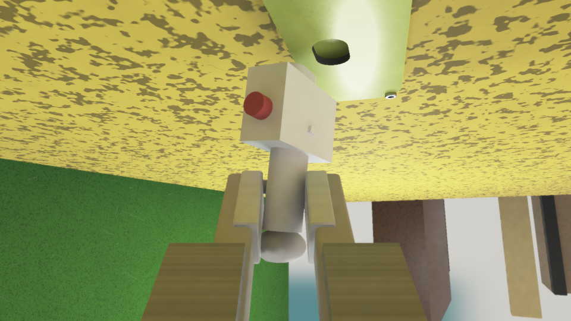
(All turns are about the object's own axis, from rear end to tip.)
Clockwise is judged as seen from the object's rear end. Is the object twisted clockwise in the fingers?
No
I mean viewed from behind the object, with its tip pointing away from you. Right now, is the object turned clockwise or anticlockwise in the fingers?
Anticlockwise
